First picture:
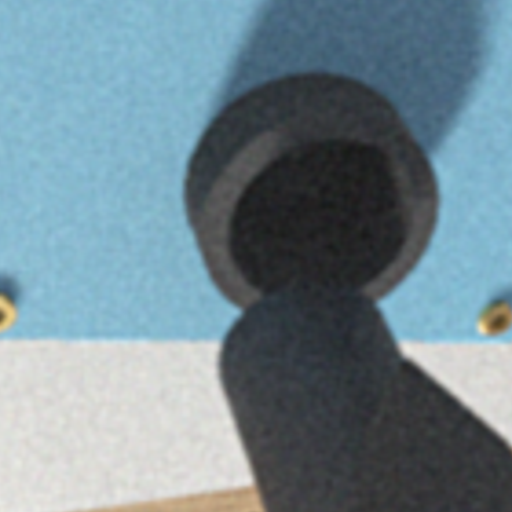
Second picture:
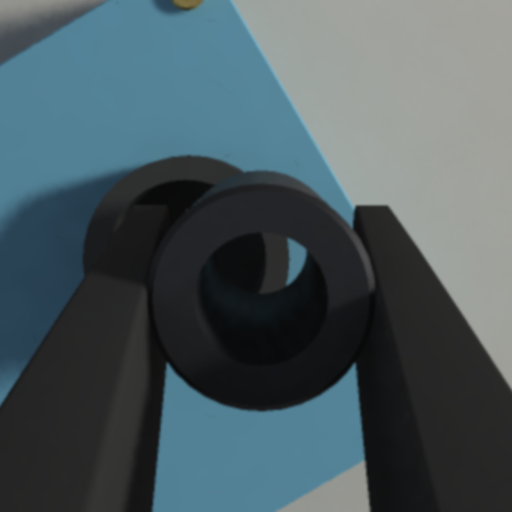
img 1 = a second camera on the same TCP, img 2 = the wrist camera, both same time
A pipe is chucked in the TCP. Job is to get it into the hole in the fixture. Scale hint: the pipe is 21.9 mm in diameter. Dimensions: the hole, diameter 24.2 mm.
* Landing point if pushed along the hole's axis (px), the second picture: (261, 241)

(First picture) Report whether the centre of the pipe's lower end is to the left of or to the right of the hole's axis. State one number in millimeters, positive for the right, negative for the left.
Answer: -8.8
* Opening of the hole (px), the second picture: (186, 259)
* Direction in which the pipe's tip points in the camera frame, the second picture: [0.00, -0.06, 1.00]

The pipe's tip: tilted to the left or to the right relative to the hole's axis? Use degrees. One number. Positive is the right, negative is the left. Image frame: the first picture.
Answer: 0
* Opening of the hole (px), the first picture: (322, 226)
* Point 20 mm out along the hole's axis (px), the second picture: (176, 275)
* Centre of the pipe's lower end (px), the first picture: (304, 354)
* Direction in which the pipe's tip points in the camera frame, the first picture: [-0.30, -0.67, 0.68]
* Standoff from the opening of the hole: 11.6 mm
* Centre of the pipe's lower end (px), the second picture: (261, 248)
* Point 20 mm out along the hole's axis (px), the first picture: (371, 322)
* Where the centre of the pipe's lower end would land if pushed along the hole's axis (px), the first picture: (280, 298)
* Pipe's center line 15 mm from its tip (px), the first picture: (338, 435)

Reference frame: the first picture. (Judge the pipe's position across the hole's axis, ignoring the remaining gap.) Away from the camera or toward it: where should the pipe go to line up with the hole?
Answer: Toward it

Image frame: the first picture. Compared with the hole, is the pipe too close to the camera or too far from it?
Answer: Too far
